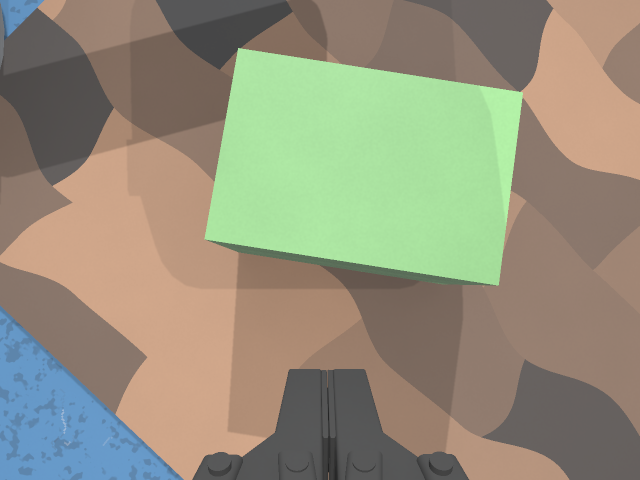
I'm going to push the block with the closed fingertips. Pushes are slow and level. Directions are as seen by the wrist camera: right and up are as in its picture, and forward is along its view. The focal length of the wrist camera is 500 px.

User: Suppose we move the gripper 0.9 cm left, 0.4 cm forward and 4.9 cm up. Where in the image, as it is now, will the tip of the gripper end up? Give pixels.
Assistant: (291, 208)

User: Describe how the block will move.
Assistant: It slides, and turns clockwise by about 20° (seen from above).

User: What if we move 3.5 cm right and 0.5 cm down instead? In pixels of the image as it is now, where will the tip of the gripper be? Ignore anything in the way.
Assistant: (460, 411)
